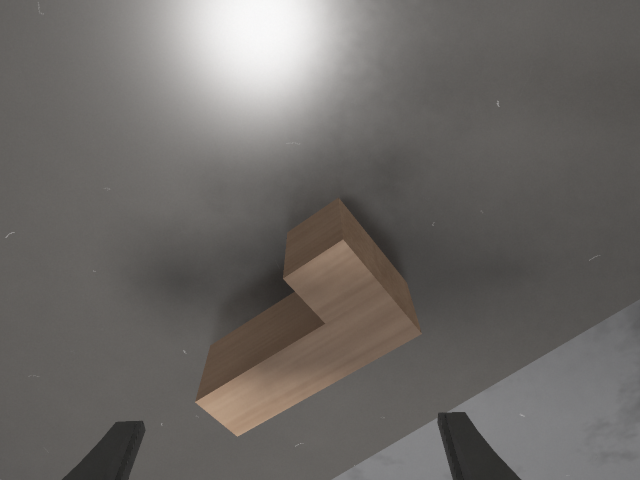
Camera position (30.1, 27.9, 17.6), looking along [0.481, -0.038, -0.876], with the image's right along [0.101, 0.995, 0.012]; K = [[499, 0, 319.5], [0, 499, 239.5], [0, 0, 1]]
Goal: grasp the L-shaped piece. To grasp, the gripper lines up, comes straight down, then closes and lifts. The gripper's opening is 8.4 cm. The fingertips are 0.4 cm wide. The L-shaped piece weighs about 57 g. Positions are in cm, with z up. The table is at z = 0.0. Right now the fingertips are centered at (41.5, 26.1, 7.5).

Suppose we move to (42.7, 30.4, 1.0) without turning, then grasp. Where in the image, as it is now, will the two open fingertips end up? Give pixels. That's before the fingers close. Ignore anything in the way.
(303, 308) and (508, 303)

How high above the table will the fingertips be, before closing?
1.0 cm

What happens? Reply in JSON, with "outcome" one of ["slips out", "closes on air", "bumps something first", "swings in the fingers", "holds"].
{"outcome": "bumps something first"}

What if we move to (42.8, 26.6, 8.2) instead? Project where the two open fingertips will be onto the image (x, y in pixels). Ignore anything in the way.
(167, 474) and (460, 466)
